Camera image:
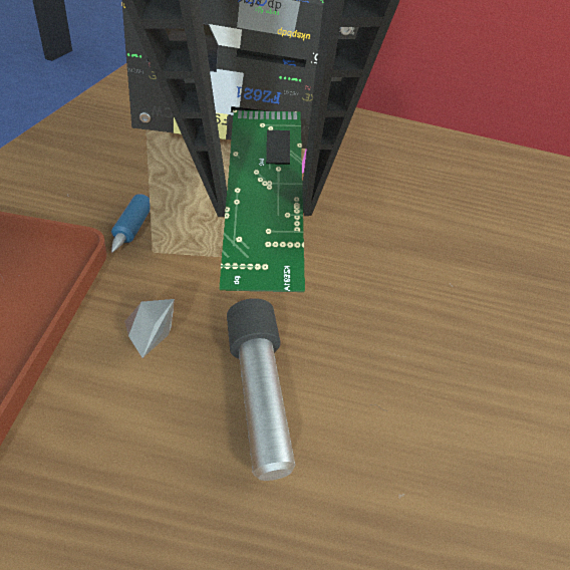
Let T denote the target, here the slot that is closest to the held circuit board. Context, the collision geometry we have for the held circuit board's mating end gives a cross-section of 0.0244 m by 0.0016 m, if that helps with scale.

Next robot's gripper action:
Tilt the held circuit board's back end 7° right and 20° to the near side, pivoting on its tip. Twist it 10° clockwise, as seen from its back end. Shift the held circuit board 2 mm left and 6 mm to the far side. Then guide it straight in.
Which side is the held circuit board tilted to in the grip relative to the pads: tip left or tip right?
right
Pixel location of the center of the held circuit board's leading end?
[267, 112]
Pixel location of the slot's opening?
[262, 113]
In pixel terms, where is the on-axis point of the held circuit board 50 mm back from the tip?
[263, 234]
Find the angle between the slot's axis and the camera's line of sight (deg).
25°
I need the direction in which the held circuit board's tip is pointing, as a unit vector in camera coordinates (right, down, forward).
[0.02, -0.89, 0.45]
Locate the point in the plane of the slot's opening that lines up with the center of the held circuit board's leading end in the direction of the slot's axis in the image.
[265, 99]
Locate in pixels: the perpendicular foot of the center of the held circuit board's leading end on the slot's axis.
[264, 127]
